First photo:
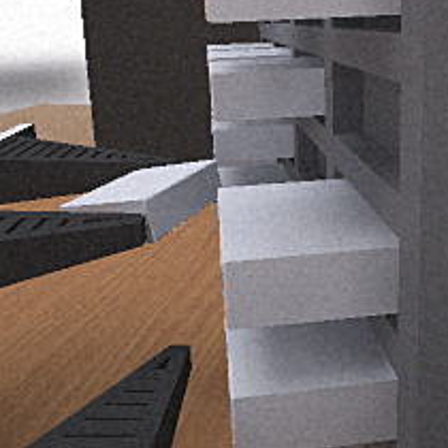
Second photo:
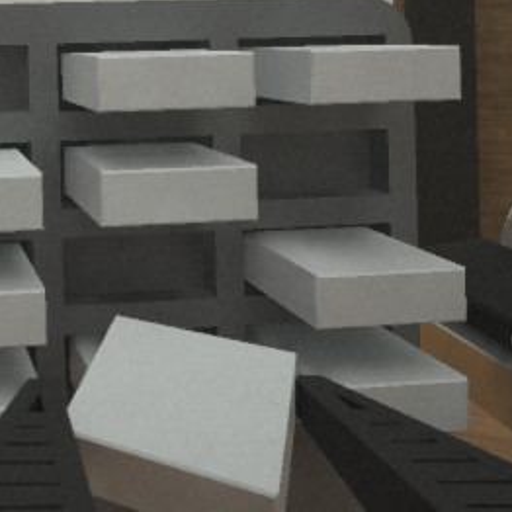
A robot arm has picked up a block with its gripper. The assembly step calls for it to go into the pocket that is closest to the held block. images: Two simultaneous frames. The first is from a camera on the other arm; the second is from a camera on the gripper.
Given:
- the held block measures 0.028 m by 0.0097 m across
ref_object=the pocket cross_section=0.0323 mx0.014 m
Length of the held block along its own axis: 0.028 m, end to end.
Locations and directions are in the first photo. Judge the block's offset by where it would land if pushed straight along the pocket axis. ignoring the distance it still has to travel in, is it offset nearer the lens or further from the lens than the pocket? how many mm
further from the lens, 1 mm
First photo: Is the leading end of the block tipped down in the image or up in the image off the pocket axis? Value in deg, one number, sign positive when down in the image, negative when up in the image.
-1
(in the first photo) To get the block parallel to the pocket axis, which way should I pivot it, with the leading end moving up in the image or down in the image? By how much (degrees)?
1° down
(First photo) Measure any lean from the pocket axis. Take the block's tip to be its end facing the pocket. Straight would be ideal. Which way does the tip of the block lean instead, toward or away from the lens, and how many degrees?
Toward the lens, 37°
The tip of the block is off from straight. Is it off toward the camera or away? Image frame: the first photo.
toward
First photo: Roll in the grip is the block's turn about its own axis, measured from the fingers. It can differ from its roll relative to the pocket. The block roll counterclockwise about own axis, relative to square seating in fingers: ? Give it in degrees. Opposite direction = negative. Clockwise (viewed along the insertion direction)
5
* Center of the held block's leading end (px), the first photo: (189,196)
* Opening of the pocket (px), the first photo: (310,165)
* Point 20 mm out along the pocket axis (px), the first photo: (226,172)
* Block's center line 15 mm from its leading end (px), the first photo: (142,201)
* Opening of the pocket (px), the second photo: (139,268)
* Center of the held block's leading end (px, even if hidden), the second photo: (202,357)
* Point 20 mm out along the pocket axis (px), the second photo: (178,305)
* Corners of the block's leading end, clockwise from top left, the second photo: (119,316), (293,353), (294,403), (122,361)
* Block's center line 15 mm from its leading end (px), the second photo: (182,420)
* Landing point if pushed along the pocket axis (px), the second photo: (142,293)
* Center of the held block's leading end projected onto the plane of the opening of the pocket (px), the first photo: (310,187)
